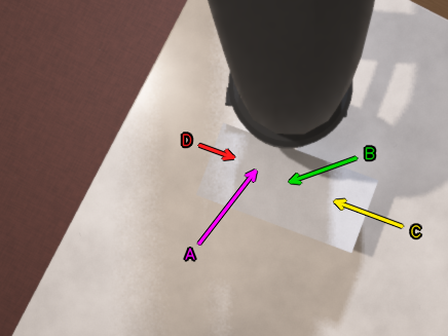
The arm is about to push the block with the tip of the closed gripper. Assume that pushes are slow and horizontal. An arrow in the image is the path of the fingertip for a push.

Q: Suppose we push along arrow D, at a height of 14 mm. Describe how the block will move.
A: It slides along with almost no turn.
